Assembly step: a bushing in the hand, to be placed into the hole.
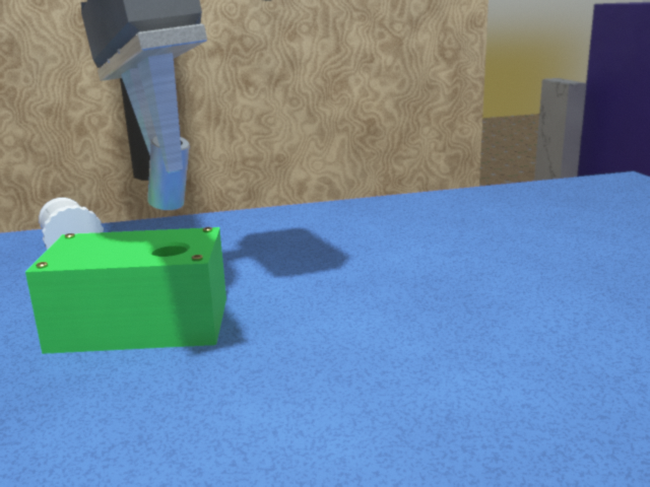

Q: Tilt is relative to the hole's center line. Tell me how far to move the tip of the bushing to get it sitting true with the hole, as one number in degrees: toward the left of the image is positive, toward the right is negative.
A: -10°
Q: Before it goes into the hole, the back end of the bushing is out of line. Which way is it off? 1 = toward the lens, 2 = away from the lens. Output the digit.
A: 1
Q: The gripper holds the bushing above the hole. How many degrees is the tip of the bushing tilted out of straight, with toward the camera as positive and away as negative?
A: -13°
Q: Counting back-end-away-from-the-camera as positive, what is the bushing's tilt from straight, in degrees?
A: -13 degrees
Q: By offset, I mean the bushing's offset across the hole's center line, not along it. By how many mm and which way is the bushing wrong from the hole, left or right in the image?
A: 1.1 mm right
